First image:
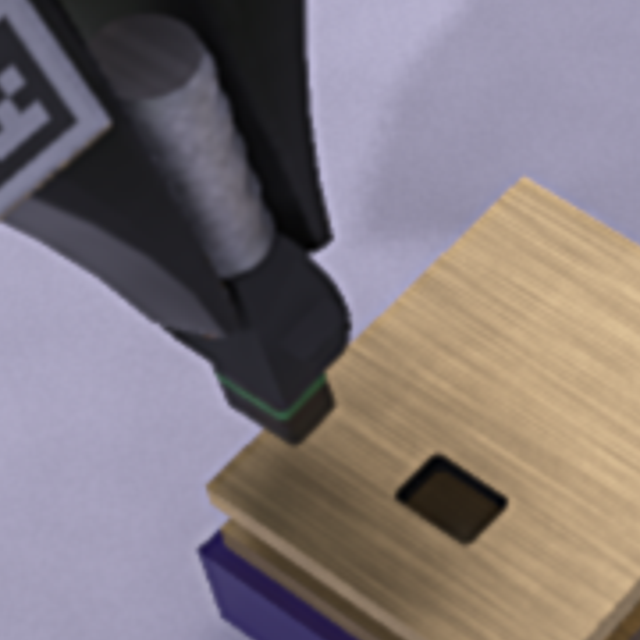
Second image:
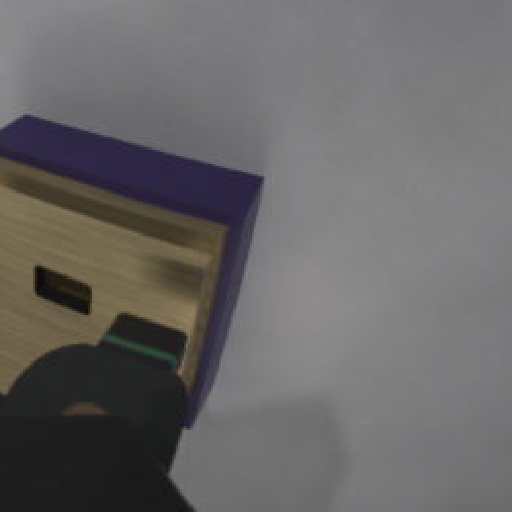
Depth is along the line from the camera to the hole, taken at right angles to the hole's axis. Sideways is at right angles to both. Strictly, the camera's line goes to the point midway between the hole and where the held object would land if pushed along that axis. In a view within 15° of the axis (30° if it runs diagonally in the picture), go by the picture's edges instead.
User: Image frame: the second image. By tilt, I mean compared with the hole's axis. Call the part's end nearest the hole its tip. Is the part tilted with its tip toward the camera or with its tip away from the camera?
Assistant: It's tilted 3° with its tip away from the camera.

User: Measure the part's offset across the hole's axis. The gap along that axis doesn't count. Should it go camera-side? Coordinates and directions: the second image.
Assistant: No.

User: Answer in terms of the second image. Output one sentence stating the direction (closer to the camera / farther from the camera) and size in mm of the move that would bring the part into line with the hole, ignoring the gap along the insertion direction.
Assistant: Move it 11.6 mm farther from the camera.

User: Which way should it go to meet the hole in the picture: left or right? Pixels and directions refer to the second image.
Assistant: Left

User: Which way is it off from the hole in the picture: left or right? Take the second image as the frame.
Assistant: Right
